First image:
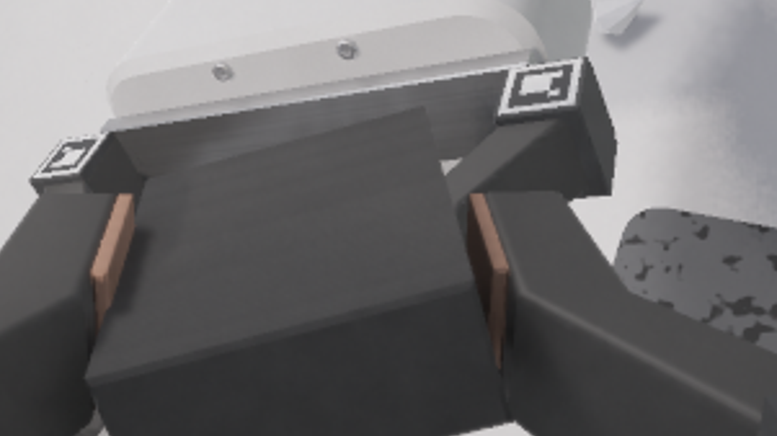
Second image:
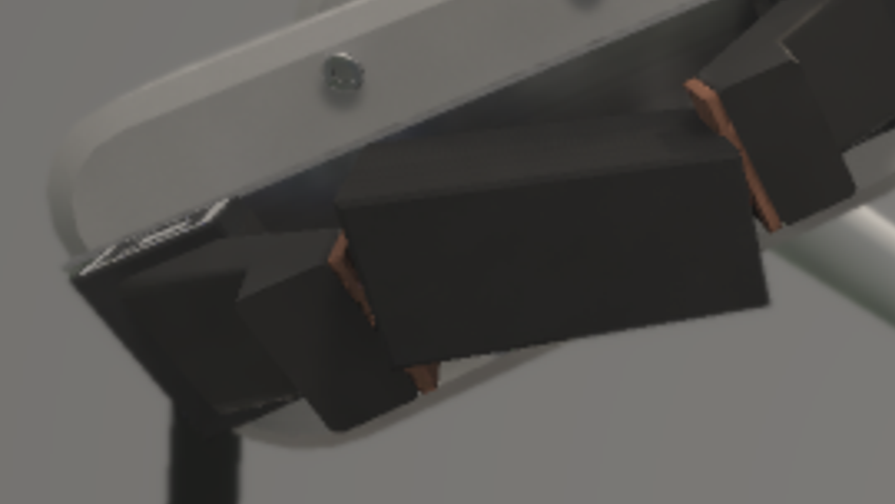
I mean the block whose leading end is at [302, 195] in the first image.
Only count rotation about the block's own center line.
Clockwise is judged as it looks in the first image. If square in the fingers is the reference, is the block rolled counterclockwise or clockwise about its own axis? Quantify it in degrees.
Counterclockwise, 16°
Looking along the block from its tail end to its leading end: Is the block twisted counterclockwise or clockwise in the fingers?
Counterclockwise
